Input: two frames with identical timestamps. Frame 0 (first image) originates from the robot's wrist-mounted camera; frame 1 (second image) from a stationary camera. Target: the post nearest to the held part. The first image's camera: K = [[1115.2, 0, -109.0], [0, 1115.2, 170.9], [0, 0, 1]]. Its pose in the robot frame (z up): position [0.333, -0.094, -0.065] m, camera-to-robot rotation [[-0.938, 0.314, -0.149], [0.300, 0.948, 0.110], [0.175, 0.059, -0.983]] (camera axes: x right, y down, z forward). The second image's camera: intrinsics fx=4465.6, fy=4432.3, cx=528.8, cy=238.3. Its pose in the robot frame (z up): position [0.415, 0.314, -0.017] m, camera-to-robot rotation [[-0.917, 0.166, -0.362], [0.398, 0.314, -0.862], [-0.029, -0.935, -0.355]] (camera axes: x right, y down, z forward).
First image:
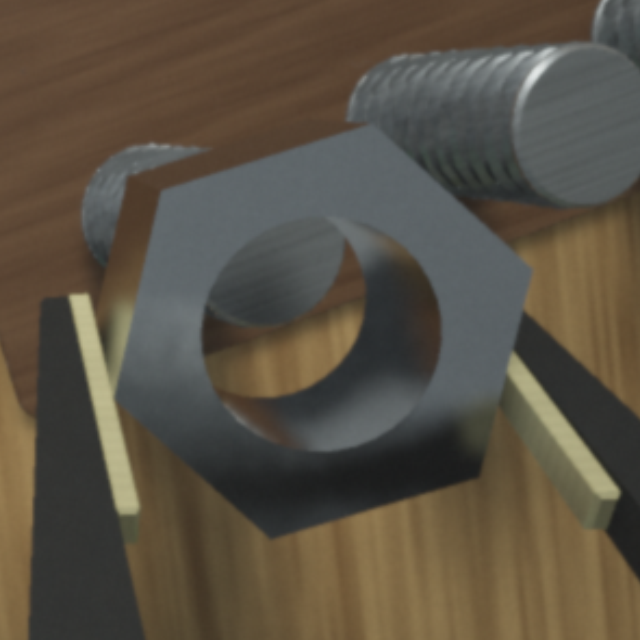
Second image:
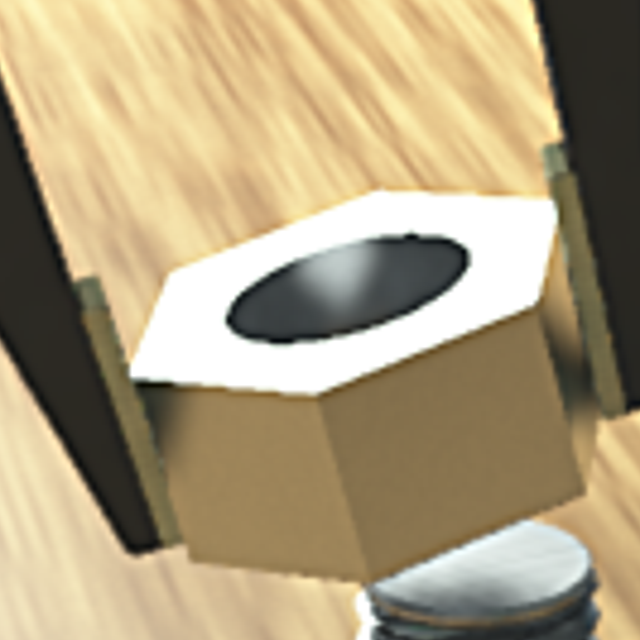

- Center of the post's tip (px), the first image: x=269, y=243
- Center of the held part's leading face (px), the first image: x=262, y=298
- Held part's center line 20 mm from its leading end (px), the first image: x=319, y=334
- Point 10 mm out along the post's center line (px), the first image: x=310, y=253
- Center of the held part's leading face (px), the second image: x=402, y=476
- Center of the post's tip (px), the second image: x=477, y=562
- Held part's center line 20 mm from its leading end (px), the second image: x=348, y=291
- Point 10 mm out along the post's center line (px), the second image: x=474, y=469
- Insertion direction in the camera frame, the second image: [0.03, 0.93, 0.35]
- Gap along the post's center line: 11.9 mm
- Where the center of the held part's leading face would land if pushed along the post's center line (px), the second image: x=407, y=589
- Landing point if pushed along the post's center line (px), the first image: x=217, y=282
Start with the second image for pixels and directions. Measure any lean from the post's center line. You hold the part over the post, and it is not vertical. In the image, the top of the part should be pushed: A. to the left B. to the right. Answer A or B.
B
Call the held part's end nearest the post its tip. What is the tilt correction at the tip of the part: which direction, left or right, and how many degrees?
Left, 12°
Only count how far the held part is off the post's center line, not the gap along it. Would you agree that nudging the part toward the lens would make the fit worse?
Yes
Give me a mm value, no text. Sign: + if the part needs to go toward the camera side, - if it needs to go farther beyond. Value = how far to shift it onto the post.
-5.5
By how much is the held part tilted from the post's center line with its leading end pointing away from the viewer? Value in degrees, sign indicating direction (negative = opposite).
+2
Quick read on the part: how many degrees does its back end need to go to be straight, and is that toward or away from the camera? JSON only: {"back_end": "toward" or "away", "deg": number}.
{"back_end": "away", "deg": 2}
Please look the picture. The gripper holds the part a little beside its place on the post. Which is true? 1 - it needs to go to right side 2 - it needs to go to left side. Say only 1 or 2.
1
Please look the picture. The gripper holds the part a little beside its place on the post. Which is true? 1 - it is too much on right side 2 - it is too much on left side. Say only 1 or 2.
2
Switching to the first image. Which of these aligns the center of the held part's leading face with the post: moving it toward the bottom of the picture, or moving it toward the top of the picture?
Up
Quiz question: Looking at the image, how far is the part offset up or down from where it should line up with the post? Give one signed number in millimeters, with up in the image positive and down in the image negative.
-6.9 mm
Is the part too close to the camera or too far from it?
Too close
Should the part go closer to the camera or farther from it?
Farther
